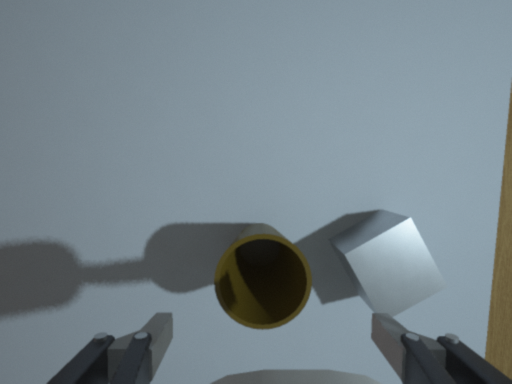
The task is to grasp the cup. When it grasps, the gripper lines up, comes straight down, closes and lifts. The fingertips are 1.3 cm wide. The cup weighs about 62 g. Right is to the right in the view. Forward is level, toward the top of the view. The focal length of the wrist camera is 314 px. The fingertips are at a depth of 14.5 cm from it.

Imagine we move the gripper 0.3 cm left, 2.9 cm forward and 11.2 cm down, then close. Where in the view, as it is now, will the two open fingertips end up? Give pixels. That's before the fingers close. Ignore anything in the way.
[203, 222] and [316, 223]

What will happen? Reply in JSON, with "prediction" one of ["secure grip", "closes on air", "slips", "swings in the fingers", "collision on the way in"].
{"prediction": "slips"}
